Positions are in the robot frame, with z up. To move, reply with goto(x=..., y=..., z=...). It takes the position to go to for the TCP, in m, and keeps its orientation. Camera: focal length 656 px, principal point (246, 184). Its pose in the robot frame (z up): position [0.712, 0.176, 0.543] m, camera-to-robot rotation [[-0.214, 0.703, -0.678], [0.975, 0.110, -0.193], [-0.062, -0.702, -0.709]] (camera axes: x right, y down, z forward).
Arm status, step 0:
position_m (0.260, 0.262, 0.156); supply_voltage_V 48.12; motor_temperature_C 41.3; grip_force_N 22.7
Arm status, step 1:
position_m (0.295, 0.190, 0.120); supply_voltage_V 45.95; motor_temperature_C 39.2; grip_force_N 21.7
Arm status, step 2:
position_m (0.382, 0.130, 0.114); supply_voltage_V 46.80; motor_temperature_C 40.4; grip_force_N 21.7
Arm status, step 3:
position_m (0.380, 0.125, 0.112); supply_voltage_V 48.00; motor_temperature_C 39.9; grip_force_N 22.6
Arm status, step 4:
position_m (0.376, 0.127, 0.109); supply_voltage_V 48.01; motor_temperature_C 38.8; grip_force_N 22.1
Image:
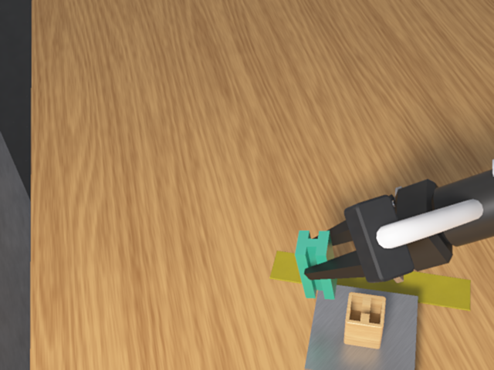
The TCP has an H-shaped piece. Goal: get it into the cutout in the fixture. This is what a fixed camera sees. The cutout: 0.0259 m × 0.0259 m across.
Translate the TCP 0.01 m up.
goto(x=0.376, y=0.127, z=0.119)
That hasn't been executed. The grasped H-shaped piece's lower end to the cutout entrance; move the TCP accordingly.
goto(x=0.388, y=0.166, z=0.102)
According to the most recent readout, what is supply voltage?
48.01 V
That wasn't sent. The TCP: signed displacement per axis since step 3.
(-0.004, 0.002, -0.003)
